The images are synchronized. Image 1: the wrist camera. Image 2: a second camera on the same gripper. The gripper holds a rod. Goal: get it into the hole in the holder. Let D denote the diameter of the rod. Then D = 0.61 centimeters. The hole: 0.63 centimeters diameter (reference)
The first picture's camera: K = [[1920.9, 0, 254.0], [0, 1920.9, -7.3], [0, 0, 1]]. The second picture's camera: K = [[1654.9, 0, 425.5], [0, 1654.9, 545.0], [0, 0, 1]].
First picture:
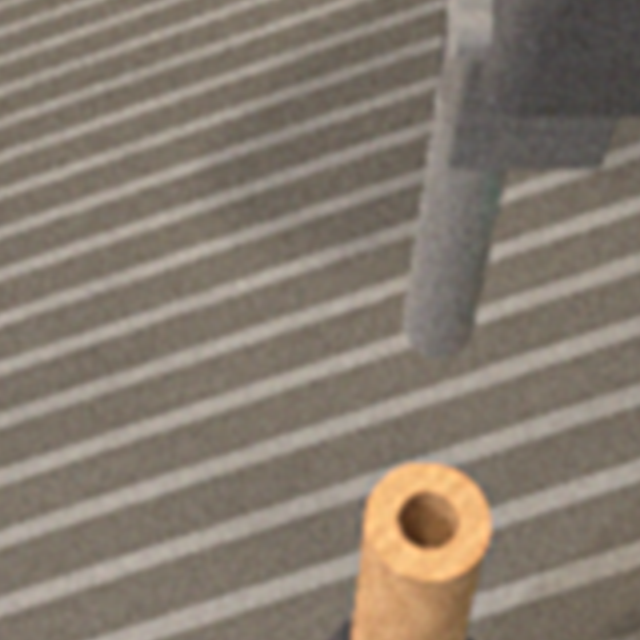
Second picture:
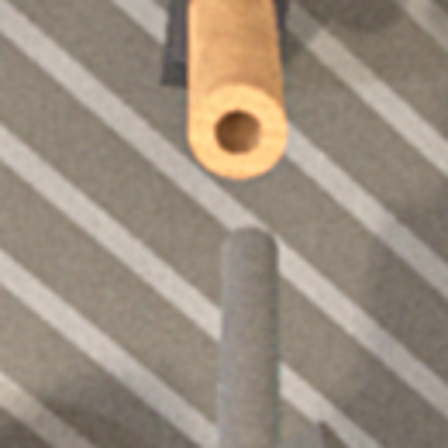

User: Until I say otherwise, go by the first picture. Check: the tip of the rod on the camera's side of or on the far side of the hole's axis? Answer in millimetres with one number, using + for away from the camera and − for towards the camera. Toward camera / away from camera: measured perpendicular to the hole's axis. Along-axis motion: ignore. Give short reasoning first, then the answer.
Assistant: The first picture: tip at (438, 325), hole at (428, 520)
The second picture: tip at (250, 250), hole at (238, 132)
Let g be the gap along the axis, d the offset away from the first picture's camera, and s the offset to the right in the first picture
s ≈ -2.0 mm
In the first picture it looks 16.2 mm out along the axis: 0.42 g + 0.91 d + 0.01 s = 16.2
In the second picture it looks 12.6 mm out along the axis: 0.42 g - 0.38 d + 0.82 s = 12.6
Solving: g = 35.3 mm, d = 1.5 mm
Answer: 1.5
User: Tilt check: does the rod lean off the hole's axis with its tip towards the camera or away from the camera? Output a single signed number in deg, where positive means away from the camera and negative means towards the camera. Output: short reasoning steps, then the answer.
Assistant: If it were straight, the rod would be seen about 30° from end-on
It's seen about 28° from end-on
Its tail end leans 30 - 28 = 2° towards the camera, so its tip points away from the camera
Answer: 2
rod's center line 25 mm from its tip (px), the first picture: (466, 174)
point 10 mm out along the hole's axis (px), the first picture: (435, 476)
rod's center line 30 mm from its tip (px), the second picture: (248, 413)
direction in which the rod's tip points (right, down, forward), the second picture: [-0.07, -0.65, 0.75]
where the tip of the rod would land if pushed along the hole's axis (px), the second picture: (242, 113)
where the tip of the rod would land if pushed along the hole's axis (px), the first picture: (411, 501)
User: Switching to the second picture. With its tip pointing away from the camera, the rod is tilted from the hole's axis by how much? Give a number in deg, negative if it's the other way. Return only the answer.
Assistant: -2
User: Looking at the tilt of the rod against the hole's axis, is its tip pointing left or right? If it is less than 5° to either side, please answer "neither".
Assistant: neither
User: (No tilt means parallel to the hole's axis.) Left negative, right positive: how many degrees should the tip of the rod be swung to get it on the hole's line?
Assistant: -2°
